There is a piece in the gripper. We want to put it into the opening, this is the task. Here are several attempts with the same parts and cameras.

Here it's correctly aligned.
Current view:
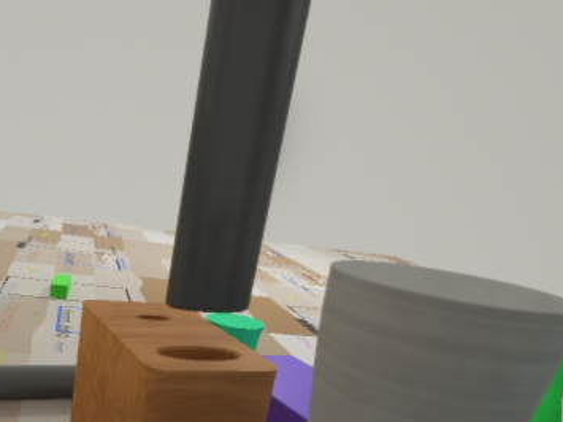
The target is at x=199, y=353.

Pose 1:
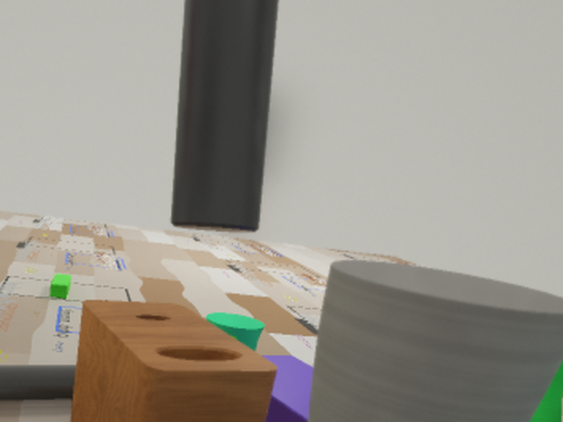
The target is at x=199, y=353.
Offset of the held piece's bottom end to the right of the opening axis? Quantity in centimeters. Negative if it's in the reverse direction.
-0.2

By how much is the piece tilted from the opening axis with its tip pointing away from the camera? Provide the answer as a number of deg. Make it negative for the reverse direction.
-10.2

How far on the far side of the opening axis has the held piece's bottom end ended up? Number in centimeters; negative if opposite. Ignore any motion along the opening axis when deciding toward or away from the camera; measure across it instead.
-0.1

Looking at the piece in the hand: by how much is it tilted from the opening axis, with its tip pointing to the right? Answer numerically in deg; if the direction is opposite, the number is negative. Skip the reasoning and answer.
+5.8

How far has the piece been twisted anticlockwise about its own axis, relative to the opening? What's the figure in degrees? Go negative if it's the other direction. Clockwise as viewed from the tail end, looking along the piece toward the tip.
-0.5
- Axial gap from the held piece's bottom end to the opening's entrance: 4.3 cm

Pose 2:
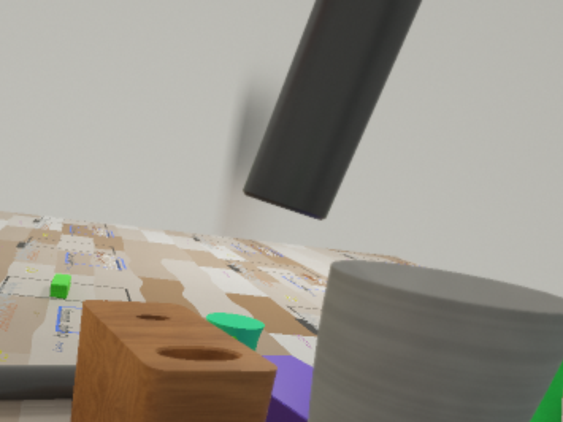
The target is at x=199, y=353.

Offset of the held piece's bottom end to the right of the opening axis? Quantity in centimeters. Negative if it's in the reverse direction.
+1.9

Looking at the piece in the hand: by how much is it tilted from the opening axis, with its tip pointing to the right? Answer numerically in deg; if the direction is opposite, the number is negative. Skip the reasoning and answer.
-11.0

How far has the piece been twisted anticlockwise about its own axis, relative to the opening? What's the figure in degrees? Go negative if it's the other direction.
-2.8
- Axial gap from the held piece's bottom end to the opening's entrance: 5.3 cm

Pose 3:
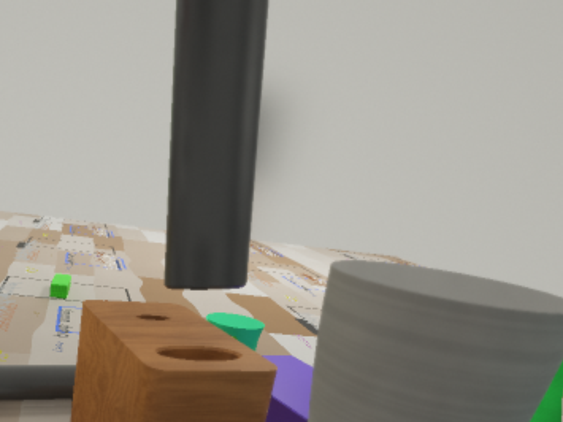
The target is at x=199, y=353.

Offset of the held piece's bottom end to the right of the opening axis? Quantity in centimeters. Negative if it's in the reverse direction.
-0.2

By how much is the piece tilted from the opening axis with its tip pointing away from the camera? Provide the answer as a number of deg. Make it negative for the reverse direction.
-4.6

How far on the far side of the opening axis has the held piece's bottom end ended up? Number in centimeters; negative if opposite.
+0.2

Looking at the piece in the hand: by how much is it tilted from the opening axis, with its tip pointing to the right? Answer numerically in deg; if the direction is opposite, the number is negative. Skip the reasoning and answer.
+6.5

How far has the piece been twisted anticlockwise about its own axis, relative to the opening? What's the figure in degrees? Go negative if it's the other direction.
+3.3
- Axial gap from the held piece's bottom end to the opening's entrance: 2.3 cm

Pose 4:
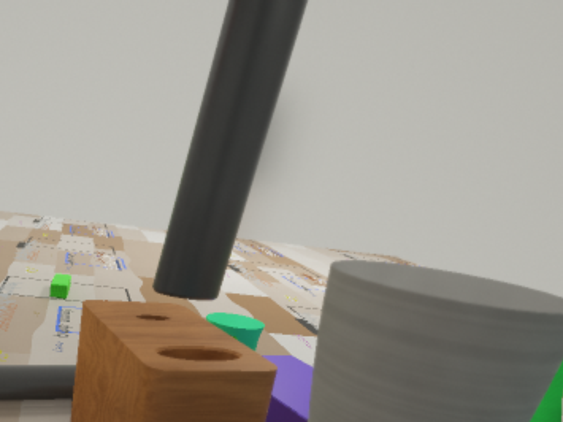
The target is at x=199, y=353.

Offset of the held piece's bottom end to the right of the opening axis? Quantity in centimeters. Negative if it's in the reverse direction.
-0.8

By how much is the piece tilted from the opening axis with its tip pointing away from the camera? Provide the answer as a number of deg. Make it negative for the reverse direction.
-3.3

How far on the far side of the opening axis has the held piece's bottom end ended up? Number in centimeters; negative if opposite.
+0.3

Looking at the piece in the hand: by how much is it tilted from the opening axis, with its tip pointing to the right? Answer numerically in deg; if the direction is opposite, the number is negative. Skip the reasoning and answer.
-6.6

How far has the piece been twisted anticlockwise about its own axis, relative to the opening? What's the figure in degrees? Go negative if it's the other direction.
+23.2
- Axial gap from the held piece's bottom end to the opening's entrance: 1.9 cm

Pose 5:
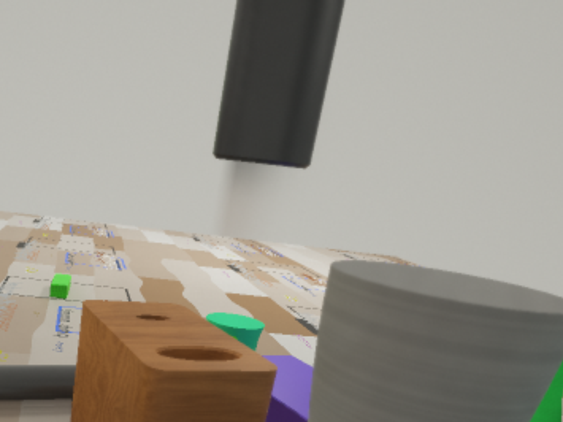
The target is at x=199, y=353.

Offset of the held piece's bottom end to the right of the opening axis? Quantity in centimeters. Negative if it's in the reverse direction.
+0.9

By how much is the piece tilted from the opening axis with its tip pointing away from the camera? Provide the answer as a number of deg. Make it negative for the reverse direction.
+0.4

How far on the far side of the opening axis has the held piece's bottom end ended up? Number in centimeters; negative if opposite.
-1.6

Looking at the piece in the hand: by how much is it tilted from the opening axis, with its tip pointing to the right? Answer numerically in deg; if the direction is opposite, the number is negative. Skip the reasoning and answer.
+0.6

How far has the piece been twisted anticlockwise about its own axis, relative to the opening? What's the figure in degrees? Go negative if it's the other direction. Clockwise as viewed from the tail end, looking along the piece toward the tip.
0.0
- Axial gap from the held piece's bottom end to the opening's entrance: 6.5 cm

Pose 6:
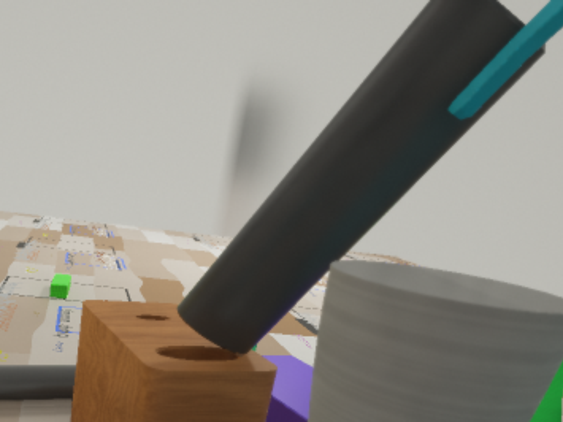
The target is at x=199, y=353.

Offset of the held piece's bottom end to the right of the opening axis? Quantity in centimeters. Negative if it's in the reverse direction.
+0.3

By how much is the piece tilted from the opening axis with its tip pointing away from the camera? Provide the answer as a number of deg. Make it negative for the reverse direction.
+17.1

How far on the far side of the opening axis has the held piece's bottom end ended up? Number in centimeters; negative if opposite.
+0.7

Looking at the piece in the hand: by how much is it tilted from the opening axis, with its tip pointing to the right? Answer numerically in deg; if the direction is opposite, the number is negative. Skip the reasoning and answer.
-27.9

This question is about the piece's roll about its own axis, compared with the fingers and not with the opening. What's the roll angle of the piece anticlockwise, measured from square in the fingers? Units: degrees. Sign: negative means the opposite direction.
-24.7

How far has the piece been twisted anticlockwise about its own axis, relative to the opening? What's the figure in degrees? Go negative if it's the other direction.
-19.7
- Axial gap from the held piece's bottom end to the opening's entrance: 0.7 cm

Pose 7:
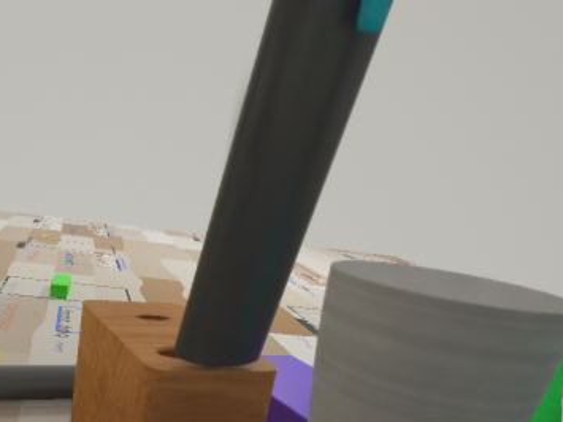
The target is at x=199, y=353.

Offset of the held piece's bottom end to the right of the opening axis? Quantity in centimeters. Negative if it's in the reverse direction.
+0.6

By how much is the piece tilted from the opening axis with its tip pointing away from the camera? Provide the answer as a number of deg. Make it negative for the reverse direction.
+11.5

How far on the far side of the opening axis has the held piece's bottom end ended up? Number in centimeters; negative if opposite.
-1.1

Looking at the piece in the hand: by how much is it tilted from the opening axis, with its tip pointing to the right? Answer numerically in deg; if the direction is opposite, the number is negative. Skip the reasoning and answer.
-6.4

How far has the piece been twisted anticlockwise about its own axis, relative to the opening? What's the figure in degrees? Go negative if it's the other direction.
-0.8
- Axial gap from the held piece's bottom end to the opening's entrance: 0.3 cm
